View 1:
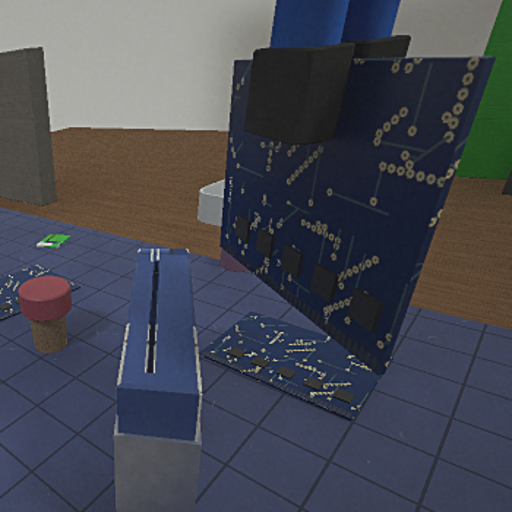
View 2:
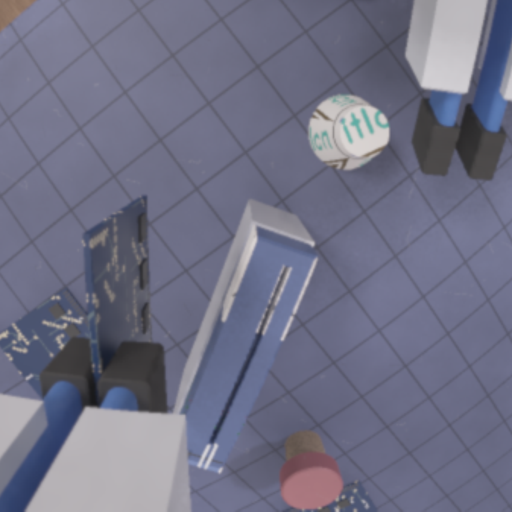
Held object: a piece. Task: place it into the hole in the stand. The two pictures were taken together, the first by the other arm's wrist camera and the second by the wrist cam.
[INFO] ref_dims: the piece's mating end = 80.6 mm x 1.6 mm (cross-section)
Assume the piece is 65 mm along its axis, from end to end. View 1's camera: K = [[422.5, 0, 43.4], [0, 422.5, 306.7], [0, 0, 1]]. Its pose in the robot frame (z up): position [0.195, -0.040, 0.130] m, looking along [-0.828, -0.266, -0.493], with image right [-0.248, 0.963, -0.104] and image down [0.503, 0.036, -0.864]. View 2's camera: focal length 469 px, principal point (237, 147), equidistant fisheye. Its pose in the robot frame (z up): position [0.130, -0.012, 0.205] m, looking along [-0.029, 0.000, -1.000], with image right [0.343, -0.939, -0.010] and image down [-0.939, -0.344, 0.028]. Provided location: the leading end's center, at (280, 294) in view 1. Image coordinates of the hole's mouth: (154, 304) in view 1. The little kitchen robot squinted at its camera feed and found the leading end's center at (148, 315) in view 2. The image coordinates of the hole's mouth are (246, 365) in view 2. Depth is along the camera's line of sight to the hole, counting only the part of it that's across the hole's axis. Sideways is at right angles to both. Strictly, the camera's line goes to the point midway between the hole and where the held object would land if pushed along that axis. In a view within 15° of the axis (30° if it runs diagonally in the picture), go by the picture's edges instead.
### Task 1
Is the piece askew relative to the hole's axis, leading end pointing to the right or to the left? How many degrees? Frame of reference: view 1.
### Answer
2° right
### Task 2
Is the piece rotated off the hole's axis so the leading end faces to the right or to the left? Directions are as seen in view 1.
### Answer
right
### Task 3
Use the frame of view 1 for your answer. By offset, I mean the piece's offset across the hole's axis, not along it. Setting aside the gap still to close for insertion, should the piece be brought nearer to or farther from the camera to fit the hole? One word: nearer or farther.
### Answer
farther
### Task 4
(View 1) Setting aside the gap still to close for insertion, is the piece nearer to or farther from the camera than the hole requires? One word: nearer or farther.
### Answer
nearer
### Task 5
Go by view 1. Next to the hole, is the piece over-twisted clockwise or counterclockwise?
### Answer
counterclockwise
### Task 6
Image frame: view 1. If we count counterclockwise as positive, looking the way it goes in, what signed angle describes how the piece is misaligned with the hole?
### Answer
20°
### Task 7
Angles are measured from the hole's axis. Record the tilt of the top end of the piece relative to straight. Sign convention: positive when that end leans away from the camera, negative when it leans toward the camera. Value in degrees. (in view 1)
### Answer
-2°
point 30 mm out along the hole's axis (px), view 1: (156, 228)
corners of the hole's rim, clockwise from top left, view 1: (154, 261), (159, 261), (153, 369), (146, 368)
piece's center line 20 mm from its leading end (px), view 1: (290, 234)
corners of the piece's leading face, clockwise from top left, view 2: (142, 200), (147, 200), (157, 411), (152, 411)
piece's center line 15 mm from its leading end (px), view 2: (141, 332)
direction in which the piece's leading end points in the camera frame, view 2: [-0.03, -0.01, 1.00]
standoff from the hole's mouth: 11.9 mm
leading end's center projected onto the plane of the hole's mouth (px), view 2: (155, 302)
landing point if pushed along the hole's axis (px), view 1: (274, 326)
